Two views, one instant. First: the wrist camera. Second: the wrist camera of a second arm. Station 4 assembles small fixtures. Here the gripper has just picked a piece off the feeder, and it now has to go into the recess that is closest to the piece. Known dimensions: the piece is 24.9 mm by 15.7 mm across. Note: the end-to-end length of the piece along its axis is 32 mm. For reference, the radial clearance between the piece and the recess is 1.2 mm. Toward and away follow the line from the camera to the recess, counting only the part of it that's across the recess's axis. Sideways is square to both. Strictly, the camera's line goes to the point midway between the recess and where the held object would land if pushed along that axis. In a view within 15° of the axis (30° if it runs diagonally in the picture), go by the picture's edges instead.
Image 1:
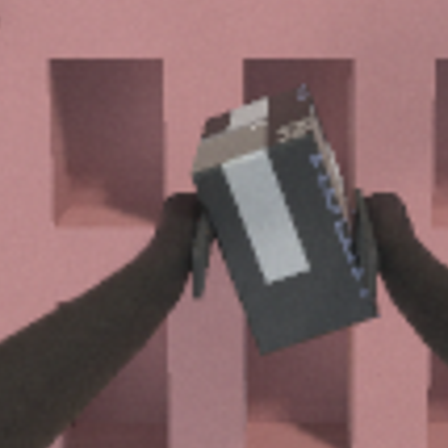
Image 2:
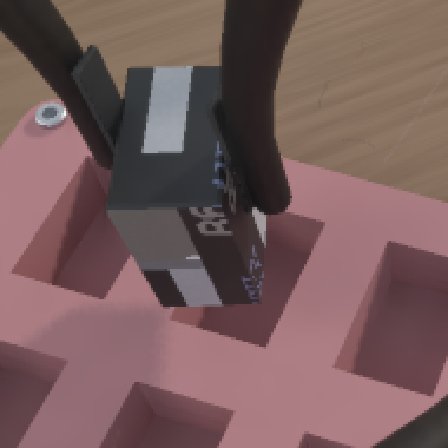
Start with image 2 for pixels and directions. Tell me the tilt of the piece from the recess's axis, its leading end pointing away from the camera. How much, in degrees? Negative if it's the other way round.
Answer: 2

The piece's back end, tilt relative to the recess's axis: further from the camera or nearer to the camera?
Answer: Nearer

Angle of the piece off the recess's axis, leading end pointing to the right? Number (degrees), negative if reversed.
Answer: 2

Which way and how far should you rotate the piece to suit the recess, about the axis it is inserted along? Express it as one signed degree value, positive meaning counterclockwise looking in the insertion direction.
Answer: -20°

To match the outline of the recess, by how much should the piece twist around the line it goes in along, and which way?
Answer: Clockwise, 20°.

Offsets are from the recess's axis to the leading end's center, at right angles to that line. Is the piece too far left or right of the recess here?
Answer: left

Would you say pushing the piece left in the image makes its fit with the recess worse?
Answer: Yes

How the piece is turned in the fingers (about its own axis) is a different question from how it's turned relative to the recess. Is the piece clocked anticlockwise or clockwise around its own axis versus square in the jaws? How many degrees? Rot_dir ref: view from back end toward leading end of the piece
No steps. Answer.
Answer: Anticlockwise, 20°

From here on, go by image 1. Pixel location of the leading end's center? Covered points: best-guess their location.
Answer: (285, 178)

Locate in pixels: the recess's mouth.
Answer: (299, 144)

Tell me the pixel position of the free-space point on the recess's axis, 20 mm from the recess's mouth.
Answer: (302, 171)

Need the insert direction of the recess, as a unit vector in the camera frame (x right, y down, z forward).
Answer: [0.00, -0.16, 0.99]

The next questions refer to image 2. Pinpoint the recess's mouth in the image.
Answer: (249, 269)

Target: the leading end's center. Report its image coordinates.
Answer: (218, 240)

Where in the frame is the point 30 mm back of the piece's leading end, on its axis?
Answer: (174, 138)

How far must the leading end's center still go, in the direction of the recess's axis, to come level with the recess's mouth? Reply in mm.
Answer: 12 mm

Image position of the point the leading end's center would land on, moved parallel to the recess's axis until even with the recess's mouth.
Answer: (231, 277)

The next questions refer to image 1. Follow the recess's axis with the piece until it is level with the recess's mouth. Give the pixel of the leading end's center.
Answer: (284, 160)
